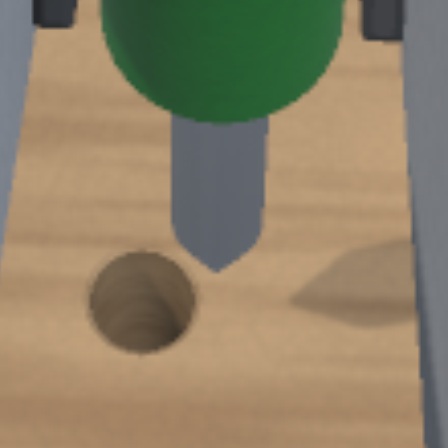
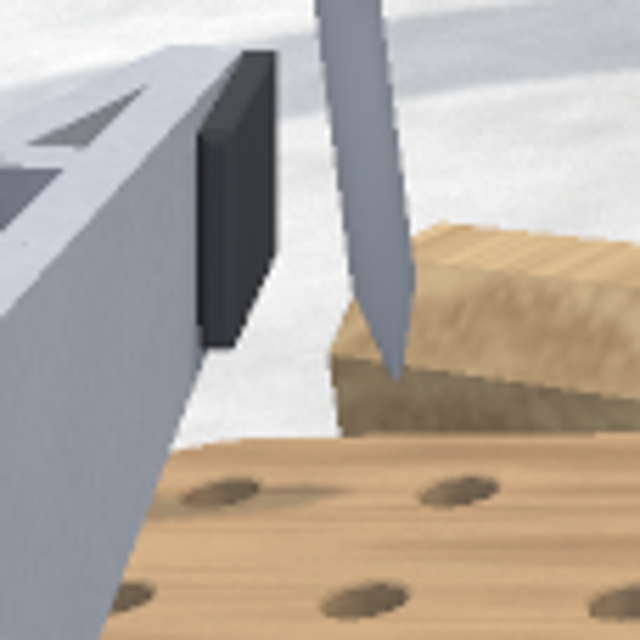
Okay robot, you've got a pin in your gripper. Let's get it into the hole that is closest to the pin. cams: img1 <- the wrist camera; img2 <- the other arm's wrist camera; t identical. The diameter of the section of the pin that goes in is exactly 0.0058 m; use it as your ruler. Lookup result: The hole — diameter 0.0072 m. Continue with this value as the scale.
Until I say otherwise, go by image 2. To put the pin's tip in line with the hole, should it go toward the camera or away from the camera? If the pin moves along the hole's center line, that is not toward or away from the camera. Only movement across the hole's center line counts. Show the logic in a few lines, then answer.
Image 2: lower end at (396, 378), hole at (458, 489)
Image 1: lower end at (216, 266), hole at (142, 298)
Let g be the gap along the axis, d the offset away from image 2's camera, and s the offset to the right in image 2
s ≈ -4.0 mm
In image 2 it looks 10.4 mm out along the axis: 0.94 g + 0.35 d = 10.4
In image 1 it looks 2.0 mm out along the axis: 0.36 g - 0.88 d - 0.31 s = 2.0
Solving: g = 9.9 mm, d = 3.2 mm
So: toward

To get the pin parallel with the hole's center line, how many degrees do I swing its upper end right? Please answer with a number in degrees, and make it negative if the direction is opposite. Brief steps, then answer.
Lower end at (396, 378)
30 mm back along its center line: (353, 46)
If it were straight, that would be at (348, 49)
The difference has a component of 5.0 px right
At about 11.61 px/mm, that's 5.0 / 11.61 = 0.4 mm
Its upper end leans asin(0.4 / 30) = 1° that way, so its lower end points left
So: -1

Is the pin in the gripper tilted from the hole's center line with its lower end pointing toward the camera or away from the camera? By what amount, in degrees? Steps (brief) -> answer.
If it were straight, the pin would be seen about 71° from end-on
It's seen about 73° from end-on
Its upper end leans 73 - 71 = 2° away from the camera, so its lower end points toward the camera
So: 2° toward
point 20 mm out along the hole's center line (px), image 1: (139, 182)
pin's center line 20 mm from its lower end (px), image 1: (218, 152)
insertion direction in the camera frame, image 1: [0.02, 0.55, 0.83]
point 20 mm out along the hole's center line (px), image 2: (427, 272)
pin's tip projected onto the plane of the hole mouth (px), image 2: (411, 483)
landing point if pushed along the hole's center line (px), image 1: (214, 320)
